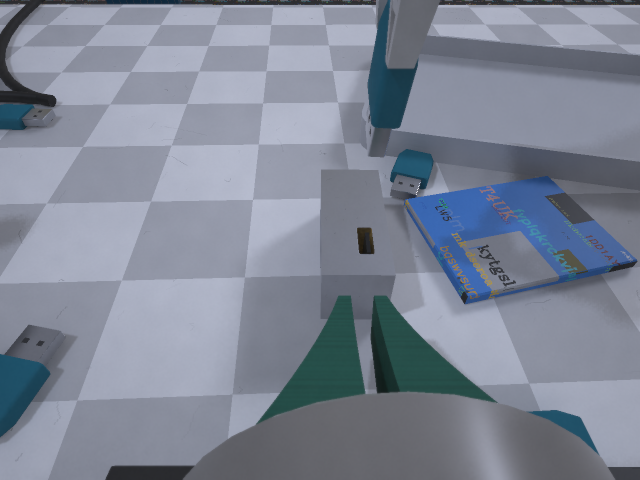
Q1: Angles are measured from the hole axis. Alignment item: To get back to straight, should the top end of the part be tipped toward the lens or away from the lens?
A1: The top end should be tipped 10° away from the lens.
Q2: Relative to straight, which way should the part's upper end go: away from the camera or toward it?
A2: Its upper end should go away from the camera.
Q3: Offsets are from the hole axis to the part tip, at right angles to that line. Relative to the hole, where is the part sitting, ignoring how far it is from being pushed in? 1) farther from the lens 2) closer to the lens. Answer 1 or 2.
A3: 2
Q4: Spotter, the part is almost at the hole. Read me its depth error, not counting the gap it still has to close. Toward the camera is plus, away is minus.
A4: +1.1 mm
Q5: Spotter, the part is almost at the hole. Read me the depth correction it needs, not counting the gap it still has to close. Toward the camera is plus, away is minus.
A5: -1.1 mm
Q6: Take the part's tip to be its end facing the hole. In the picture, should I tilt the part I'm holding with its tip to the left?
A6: No
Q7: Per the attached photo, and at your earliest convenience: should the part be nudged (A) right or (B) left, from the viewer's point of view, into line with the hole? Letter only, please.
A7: A
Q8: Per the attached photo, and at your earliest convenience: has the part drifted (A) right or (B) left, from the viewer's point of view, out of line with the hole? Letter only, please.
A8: B
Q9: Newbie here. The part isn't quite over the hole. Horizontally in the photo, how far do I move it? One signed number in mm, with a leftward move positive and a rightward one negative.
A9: -1.0 mm
